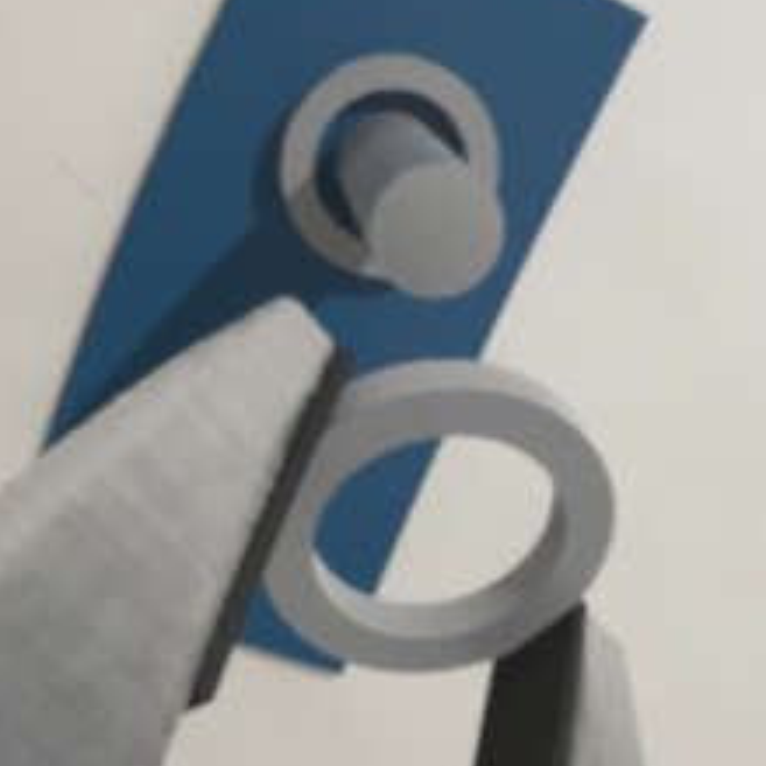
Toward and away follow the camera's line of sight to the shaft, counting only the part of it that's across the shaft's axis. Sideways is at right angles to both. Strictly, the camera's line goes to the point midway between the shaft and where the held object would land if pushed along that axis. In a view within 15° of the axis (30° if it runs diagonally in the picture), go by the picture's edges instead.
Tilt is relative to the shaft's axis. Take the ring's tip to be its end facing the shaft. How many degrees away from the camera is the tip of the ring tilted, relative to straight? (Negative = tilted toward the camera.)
-13.3°

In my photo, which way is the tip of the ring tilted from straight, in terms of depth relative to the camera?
Toward the camera

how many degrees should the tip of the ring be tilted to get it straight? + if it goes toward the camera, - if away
-13.3°

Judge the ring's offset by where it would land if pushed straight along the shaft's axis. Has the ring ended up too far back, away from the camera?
Yes

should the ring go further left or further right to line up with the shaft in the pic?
further right
